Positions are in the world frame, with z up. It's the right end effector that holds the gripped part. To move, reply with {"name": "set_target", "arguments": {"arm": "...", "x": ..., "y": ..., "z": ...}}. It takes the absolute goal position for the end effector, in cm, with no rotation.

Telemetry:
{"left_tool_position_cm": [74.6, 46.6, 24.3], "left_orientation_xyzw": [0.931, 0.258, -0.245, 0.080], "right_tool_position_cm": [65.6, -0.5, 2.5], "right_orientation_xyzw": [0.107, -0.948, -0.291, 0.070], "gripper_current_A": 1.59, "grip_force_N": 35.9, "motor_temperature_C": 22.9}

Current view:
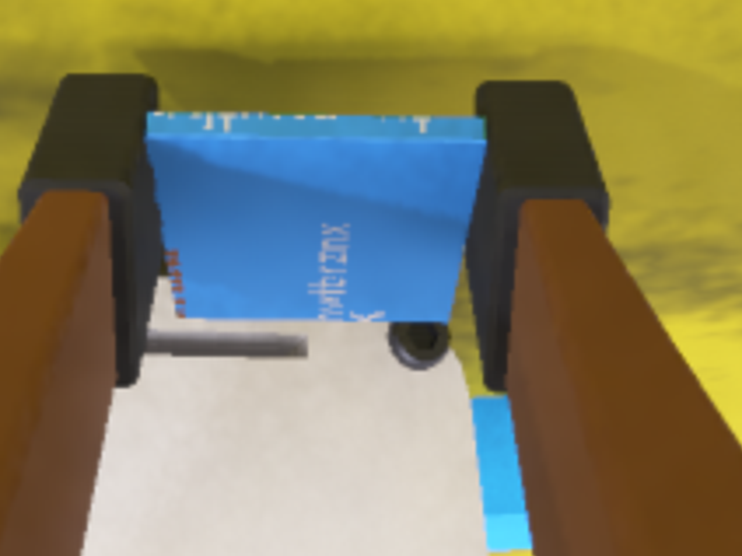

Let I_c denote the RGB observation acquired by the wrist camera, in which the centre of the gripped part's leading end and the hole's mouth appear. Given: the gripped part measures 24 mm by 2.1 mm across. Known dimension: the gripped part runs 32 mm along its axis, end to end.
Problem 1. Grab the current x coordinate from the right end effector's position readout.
65.6
